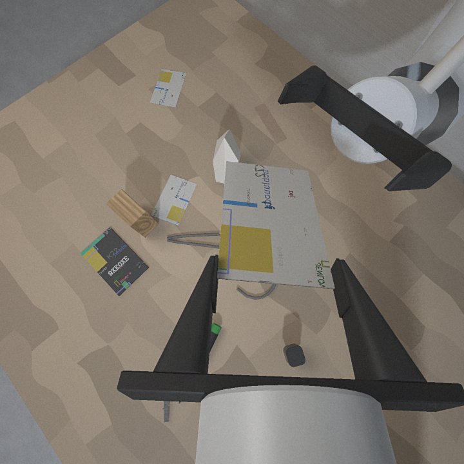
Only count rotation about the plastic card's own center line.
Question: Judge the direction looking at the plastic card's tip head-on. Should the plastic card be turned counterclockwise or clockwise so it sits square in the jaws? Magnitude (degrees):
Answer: 6.5° clockwise
